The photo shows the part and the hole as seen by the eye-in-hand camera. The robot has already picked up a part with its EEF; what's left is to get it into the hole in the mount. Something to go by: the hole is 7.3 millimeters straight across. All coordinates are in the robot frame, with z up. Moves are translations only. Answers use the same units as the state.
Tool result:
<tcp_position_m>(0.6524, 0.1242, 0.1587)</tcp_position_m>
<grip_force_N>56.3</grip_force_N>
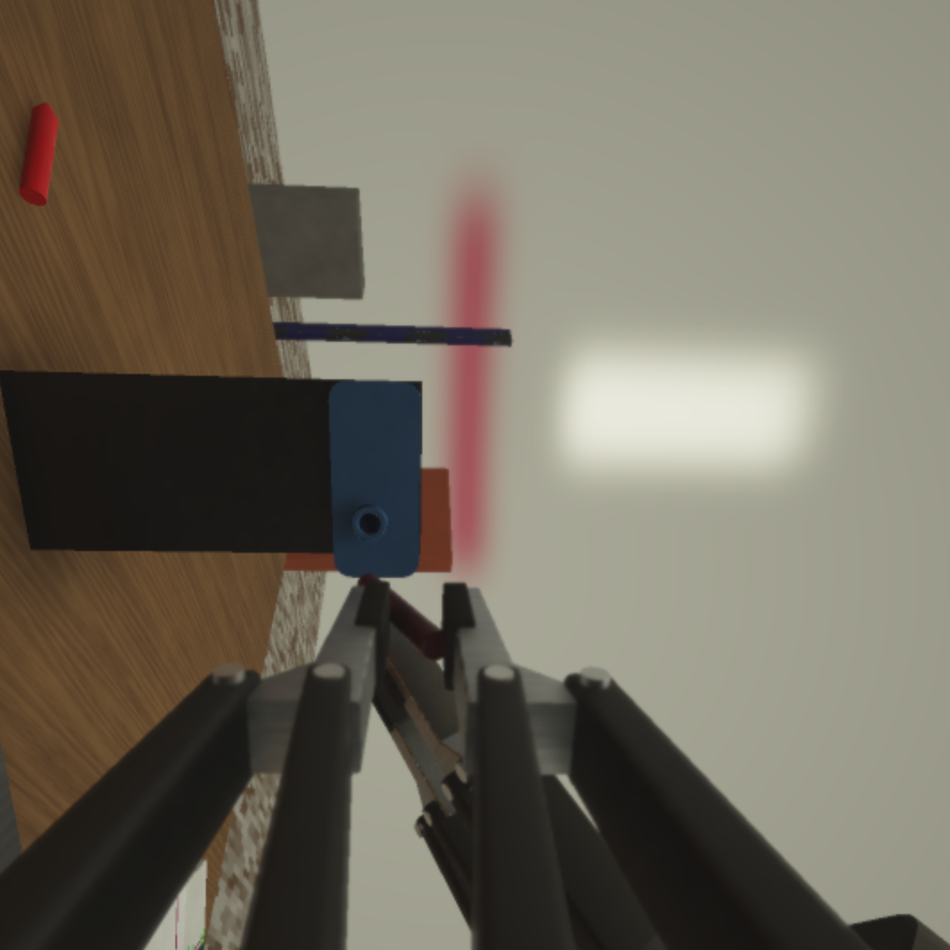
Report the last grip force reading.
56.3 N

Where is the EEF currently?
(0.6524, 0.1242, 0.1587)
